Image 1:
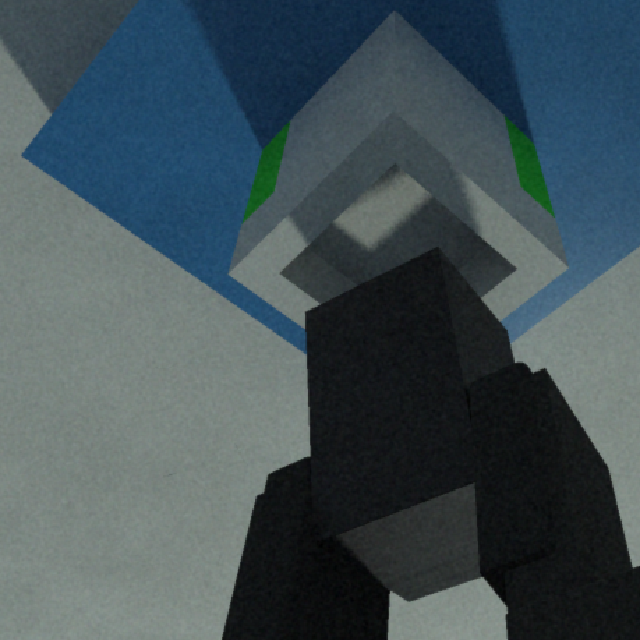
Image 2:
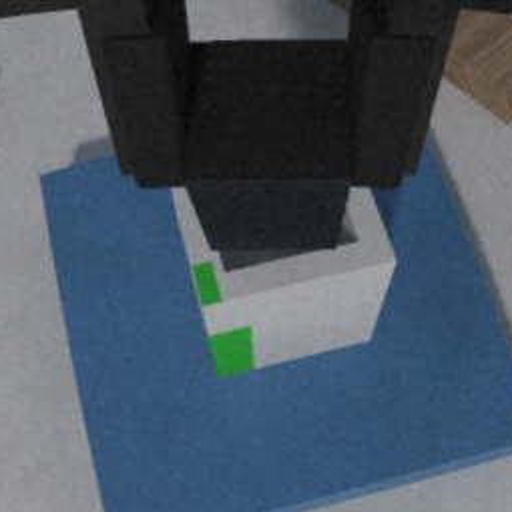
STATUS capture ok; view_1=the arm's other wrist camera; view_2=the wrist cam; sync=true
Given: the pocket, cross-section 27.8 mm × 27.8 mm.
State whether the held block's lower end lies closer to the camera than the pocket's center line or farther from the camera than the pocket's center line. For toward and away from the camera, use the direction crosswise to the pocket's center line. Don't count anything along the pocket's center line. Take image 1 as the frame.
farther

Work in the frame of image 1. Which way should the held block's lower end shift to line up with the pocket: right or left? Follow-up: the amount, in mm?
1.7 mm left

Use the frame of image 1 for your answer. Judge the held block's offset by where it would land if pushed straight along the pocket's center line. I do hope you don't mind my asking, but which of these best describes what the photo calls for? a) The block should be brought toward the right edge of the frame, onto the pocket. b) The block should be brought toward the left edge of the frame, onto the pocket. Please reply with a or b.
b

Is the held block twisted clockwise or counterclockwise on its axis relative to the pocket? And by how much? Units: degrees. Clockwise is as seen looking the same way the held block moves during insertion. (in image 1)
14.9° clockwise

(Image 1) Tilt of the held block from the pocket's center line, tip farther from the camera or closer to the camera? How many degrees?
11.6° closer
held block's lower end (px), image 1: x=408, y=321
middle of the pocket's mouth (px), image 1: x=397, y=271
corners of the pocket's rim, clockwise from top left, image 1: x=278, y=273, x=394, y=163, x=517, y=268, x=400, y=362
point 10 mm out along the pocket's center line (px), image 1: x=397, y=307
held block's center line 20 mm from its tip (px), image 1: x=423, y=425
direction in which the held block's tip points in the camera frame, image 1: [-0.09, -0.74, 0.66]
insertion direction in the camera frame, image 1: [0.01, -0.60, 0.80]
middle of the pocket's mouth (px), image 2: x=274, y=199
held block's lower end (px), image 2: x=273, y=192
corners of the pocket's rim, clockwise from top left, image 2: x=193, y=161, x=320, y=134, x=359, y=241, x=224, y=272
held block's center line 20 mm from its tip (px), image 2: x=270, y=154
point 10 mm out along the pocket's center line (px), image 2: x=274, y=173
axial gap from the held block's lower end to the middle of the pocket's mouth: 9.0 mm
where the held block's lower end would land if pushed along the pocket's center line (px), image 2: x=273, y=215
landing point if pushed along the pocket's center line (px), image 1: x=408, y=288

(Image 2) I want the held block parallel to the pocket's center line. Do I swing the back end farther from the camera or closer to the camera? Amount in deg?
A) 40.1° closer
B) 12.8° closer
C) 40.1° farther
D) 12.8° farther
D

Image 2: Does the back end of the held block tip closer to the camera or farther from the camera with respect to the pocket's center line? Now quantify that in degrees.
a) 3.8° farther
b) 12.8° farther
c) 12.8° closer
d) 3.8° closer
c

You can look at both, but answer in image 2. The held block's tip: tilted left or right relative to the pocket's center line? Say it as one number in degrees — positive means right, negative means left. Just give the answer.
1.1

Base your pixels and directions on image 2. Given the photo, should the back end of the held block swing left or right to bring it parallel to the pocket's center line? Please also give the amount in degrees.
1.1° right

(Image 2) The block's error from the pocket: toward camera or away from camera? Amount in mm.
Toward camera, 3.9 mm.

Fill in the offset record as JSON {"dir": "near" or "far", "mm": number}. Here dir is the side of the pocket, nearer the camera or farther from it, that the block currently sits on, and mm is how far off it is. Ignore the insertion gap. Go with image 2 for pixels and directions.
{"dir": "near", "mm": 3.9}
